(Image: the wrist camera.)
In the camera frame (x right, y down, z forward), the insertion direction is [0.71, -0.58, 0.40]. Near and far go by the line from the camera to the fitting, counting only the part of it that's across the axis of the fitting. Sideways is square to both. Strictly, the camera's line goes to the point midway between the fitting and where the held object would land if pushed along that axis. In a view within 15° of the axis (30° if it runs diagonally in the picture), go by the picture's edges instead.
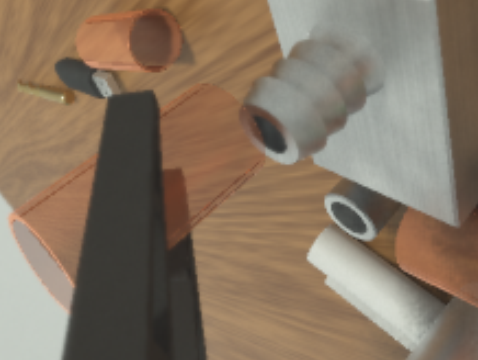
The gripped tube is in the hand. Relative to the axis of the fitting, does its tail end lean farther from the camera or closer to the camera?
closer
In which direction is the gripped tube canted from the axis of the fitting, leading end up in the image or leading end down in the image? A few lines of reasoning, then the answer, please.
Leading end at (224, 129)
30 mm back along its center line: (105, 221)
If it were straight, that would be at (109, 235)
The difference has a component of 11.9 px up in the image
At about 5.88 px/mm, that's 11.9 / 5.88 = 2.0 mm
Its tail end leans asin(2.0 / 30) = 4° that way, so its leading end points down in the image
So: down
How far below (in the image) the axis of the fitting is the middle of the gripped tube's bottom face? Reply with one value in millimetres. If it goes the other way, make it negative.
-6.2
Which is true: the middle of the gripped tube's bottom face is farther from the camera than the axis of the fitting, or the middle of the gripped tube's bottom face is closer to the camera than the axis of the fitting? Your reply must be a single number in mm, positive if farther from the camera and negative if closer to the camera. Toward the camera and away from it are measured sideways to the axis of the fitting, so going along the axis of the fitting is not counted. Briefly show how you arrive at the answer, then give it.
Leading end at (224, 129), fitting at (267, 134)
Gap along the axis ≈ 2.5 mm
Pushed straight on, it lands at (233, 121)
Its miss has a component of 15.4 px farther from the camera
Scale that way ≈ 2.32 px/mm
Offset = 15.4 / 2.32 = 6.6 mm
So: 6.6
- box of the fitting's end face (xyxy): [238, 104, 298, 164]
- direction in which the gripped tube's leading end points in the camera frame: [0.72, -0.47, 0.51]
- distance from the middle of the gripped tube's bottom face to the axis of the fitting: 9.1 mm
